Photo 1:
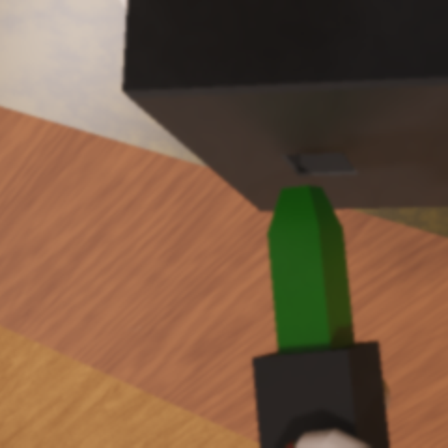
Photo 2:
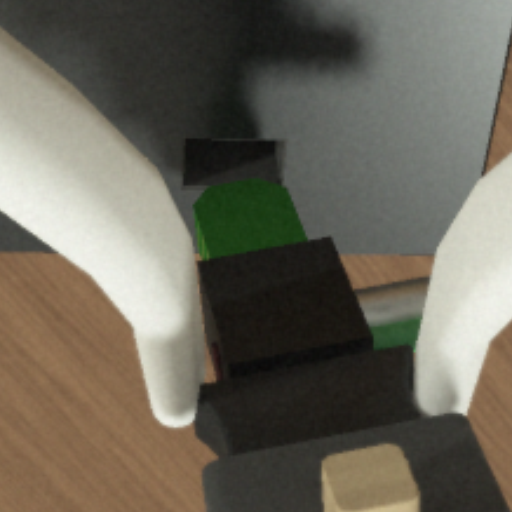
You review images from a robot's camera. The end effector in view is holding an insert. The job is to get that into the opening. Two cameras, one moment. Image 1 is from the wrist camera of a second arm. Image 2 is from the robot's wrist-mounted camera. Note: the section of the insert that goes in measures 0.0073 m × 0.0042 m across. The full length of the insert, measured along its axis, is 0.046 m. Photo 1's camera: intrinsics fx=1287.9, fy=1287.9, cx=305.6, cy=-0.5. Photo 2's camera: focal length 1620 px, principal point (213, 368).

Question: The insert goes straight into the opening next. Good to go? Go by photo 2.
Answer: Not yet. Swing the insert's rear end 8.5 degrees to the left and 3.6 degrees away from the viewer, pivoting on its tip. Roll it 7.3 degrees clockwise, as seen from its rear end. Move the insert 1 mm toward the viewer. Then push it straight in.

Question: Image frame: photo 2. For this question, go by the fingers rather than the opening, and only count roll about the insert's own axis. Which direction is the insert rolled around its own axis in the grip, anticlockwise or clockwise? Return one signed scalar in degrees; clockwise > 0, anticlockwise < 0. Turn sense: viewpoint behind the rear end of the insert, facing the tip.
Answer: -4.8

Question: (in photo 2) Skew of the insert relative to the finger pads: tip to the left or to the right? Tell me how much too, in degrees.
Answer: 15.0 degrees left
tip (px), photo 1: (302, 187)
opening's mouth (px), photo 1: (320, 165)
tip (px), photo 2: (233, 193)
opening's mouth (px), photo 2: (233, 164)
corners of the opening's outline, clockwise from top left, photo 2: (185, 140), (284, 141), (280, 188), (183, 187)
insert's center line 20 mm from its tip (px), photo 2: (290, 353)
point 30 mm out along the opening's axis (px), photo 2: (257, 444)
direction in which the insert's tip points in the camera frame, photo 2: [-0.19, -0.64, 0.75]
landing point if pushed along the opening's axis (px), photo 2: (232, 179)
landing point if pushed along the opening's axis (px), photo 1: (302, 165)

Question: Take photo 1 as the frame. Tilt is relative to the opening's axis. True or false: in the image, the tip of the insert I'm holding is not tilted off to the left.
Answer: False

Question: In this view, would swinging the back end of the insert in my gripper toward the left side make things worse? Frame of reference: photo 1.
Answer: No
